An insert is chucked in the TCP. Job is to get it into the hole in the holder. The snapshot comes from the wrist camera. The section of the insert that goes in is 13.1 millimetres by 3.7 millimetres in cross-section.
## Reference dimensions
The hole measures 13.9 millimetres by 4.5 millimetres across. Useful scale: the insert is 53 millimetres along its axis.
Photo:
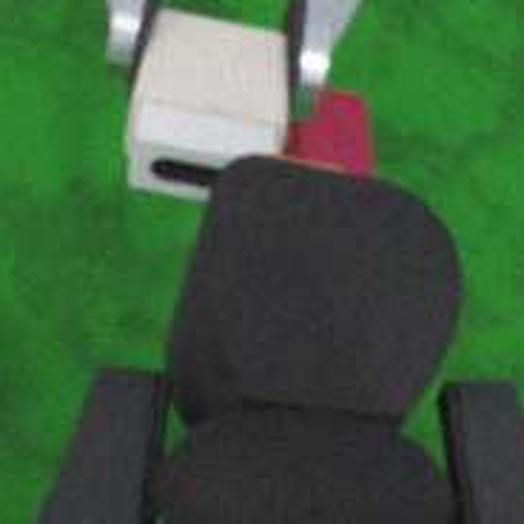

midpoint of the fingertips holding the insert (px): (306, 388)
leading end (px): (302, 170)

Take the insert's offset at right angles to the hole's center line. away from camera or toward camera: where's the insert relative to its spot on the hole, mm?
toward camera, 5 mm

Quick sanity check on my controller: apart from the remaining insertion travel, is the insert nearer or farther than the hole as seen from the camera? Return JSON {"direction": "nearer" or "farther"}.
{"direction": "nearer"}

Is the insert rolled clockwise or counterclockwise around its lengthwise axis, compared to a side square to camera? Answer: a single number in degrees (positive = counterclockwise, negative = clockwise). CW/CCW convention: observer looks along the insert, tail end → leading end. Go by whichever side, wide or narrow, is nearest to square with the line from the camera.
-17
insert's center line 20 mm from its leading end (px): (304, 290)
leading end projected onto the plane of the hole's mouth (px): (302, 154)

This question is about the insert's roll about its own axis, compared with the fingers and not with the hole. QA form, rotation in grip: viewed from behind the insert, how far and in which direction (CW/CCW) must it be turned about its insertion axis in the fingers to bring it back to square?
11° CCW
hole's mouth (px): (199, 175)

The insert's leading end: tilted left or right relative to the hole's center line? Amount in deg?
0 degrees
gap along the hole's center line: 3 mm
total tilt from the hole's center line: 0 degrees
